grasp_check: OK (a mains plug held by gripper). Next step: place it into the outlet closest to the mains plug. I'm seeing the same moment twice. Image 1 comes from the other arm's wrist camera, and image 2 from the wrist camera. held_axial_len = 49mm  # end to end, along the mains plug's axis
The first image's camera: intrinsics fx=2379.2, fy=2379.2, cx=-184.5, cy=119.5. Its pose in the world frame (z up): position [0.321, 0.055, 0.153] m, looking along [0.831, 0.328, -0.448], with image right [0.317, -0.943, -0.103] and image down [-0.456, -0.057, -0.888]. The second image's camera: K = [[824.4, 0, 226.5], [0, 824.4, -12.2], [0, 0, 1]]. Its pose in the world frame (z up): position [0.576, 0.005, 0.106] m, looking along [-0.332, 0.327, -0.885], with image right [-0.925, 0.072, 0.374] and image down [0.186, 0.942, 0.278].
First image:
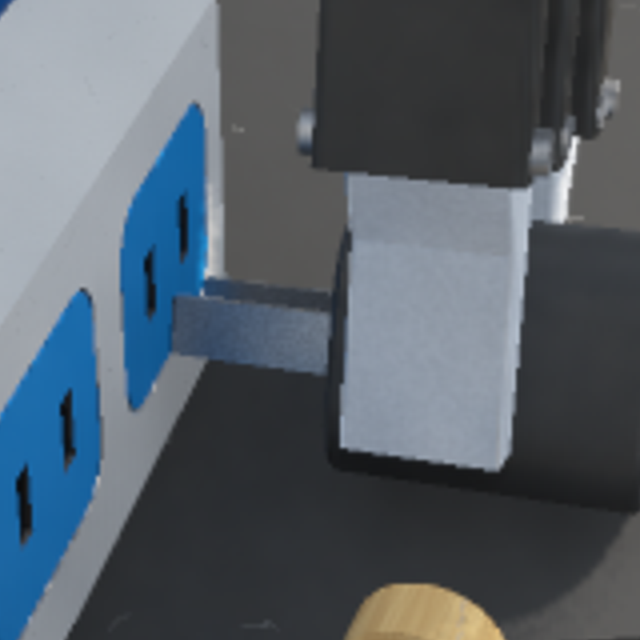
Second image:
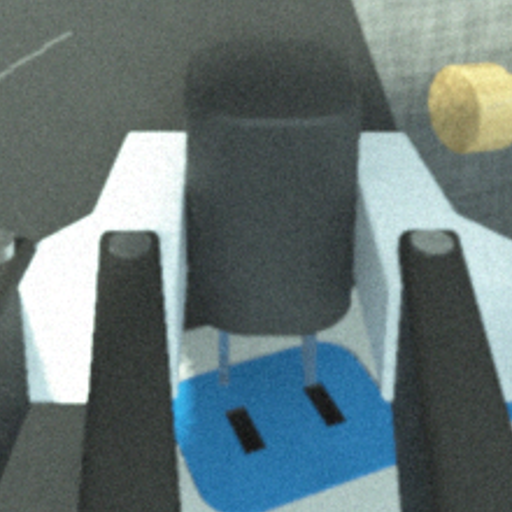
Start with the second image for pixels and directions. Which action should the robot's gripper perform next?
Twist the mains plug 22° counterclockwise, as seen from its tail end. Shift the mains plug 3.1 mm right and 6.3 mm towards the camera. Then guide it straight in.
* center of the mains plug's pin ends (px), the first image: [187, 313]
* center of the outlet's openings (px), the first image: [167, 255]
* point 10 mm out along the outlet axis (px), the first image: [258, 266]
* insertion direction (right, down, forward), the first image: [-0.91, -0.10, 0.40]
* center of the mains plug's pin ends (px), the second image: [265, 371]
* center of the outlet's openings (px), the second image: [285, 416]
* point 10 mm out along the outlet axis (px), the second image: [287, 359]
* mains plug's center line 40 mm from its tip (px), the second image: [269, 133]
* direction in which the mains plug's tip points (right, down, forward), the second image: [0.00, 0.95, 0.30]
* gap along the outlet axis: 2.0 mm
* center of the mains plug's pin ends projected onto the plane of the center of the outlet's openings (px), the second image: [265, 382]
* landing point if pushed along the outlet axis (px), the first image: [169, 311]

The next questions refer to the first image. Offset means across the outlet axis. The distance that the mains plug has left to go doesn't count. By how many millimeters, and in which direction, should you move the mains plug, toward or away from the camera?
3.7 mm toward the camera

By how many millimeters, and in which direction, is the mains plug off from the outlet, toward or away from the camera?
3.7 mm away from the camera
